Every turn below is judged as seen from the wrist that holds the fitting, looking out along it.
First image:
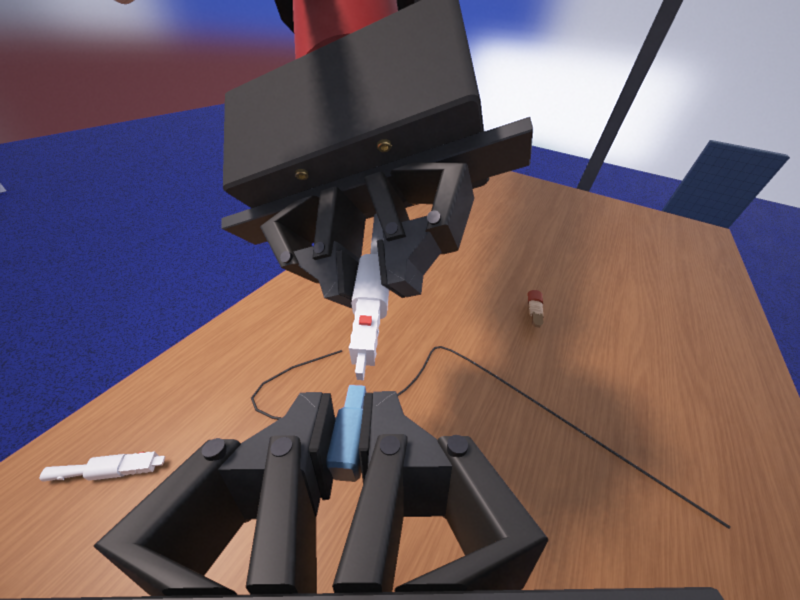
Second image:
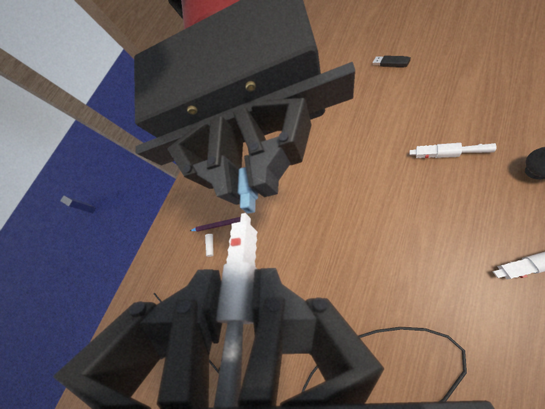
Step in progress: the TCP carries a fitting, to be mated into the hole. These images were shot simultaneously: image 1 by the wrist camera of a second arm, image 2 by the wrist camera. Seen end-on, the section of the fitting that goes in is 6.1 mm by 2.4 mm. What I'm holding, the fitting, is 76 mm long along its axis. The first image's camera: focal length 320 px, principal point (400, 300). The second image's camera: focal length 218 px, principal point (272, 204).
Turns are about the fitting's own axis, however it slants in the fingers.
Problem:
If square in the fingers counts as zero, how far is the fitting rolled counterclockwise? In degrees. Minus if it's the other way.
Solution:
22
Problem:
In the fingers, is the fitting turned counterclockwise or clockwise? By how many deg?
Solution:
counterclockwise, 22 degrees
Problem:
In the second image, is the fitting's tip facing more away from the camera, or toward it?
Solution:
away
